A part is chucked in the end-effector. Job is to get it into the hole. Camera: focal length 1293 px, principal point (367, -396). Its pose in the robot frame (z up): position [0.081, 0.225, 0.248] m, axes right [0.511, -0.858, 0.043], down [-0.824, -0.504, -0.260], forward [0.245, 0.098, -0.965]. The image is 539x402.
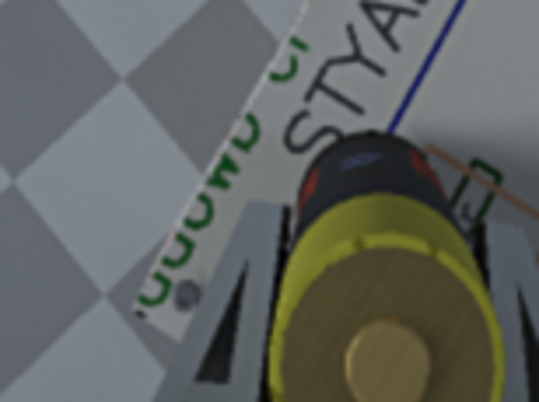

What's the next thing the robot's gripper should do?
It's lined up and straight, so guide it straight in.
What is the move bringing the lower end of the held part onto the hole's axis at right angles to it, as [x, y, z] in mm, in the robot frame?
[-0.1, 0.1, 0.0]
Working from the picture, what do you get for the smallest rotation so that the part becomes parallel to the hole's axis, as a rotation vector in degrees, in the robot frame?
[2, 1, 0]
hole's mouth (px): (370, 209)
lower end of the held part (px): (373, 214)
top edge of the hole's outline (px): (370, 129)
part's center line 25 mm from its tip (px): (376, 253)
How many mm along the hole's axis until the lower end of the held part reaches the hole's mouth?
Can't tell exactly when looking along the axis: about 0 to 22 mm. A look from the side would settle it.
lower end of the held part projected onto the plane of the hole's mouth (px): (371, 209)
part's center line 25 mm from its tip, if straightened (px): (382, 254)
